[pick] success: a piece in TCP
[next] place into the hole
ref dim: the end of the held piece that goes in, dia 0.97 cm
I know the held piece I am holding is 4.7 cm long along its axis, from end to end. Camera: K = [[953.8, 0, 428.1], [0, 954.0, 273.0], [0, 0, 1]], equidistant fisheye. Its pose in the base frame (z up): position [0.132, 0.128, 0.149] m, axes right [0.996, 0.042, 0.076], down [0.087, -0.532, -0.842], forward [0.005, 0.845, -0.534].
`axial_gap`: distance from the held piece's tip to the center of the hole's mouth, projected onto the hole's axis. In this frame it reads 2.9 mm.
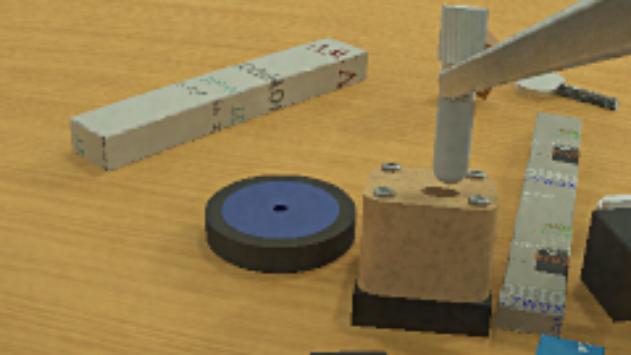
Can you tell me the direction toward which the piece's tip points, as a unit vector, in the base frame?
[0.00, -0.22, -0.97]
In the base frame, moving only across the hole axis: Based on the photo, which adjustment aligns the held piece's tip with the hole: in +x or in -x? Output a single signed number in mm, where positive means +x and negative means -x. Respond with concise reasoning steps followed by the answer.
Move right ≈ -2.2 mm, along [1.00, -0.01, 0.00]
Move away from the camera ≈ 1.9 mm, along [0.01, 0.97, -0.22]
x: -2.2 × 1.0 + 1.9 × 0.01 = -2.2 mm
Final answer: -2.2
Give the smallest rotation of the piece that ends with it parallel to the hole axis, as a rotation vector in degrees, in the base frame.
[0, 0, 0]
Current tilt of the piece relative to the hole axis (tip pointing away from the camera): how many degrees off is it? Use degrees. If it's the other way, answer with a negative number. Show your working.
If it were straight, the piece would be seen about 76° from end-on
It's seen about 76° from end-on
Its rear end leans 76 - 76 = 0°
Final answer: 0
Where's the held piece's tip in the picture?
[448, 183]
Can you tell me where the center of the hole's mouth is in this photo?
[439, 191]
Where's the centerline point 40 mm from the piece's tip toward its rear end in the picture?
[462, 34]
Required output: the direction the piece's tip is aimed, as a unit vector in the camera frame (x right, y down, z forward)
[-0.09, 0.94, 0.33]
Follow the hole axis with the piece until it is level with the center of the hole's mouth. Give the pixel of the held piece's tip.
[447, 194]
